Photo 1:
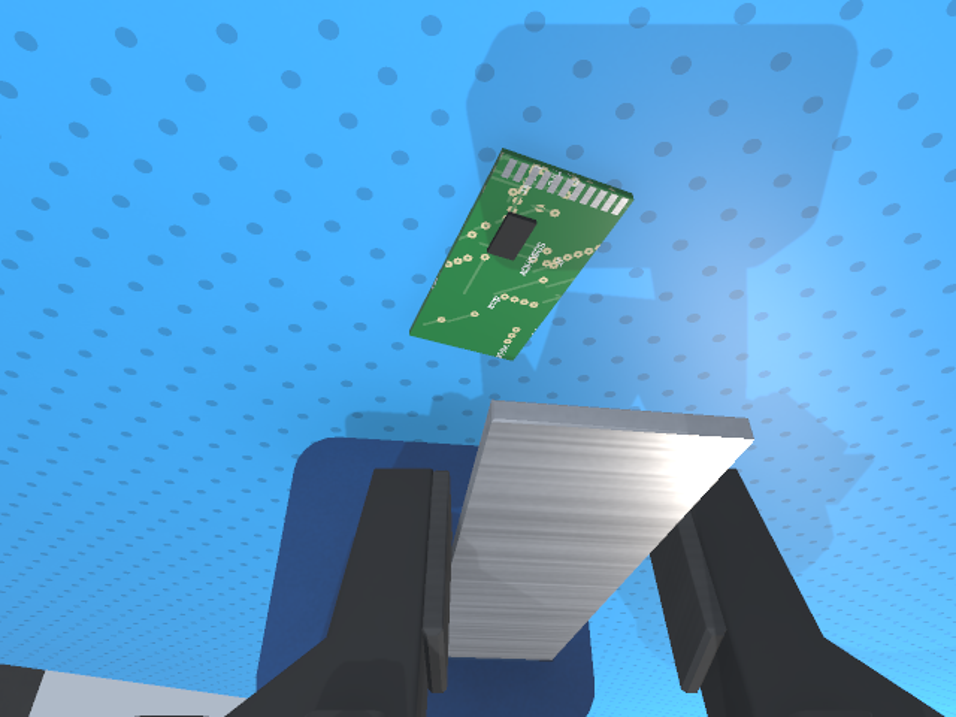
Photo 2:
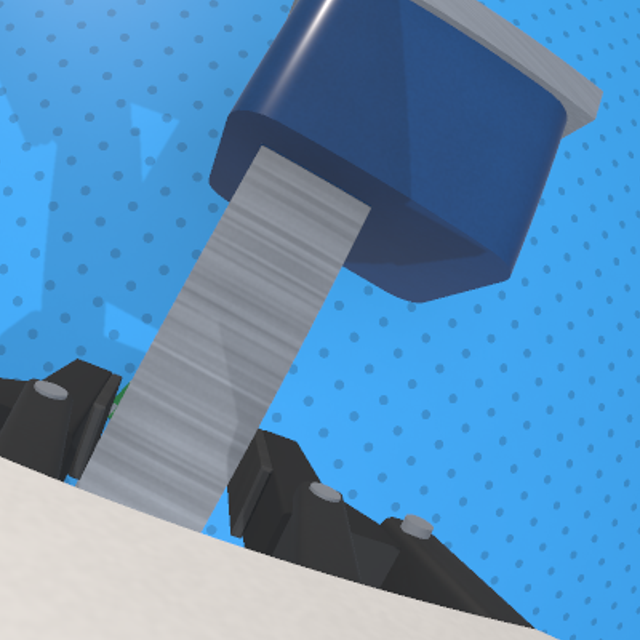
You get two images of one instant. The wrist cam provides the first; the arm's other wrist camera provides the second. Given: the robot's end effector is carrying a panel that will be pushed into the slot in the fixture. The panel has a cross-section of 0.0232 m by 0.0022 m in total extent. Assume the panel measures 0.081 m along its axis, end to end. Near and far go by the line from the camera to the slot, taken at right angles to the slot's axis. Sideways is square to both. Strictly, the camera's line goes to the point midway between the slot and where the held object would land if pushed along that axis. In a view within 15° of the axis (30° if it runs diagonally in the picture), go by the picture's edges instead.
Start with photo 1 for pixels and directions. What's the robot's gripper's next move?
It's lined up and straight, so guide it straight in.
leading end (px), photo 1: (489, 651)
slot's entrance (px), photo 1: (489, 651)
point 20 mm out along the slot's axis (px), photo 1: (507, 620)
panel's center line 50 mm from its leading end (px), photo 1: (547, 551)
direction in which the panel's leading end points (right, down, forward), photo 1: [-0.13, 0.60, 0.79]
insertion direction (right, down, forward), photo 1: [-0.13, 0.60, 0.79]
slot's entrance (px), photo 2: (316, 176)
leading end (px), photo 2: (316, 177)
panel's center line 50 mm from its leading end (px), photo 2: (186, 419)
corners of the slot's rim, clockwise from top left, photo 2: (261, 142), (374, 207), (369, 210), (258, 147)
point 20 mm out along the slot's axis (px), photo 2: (267, 269)
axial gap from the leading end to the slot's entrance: 0.2 mm
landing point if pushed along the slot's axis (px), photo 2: (316, 176)
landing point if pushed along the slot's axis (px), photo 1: (489, 652)
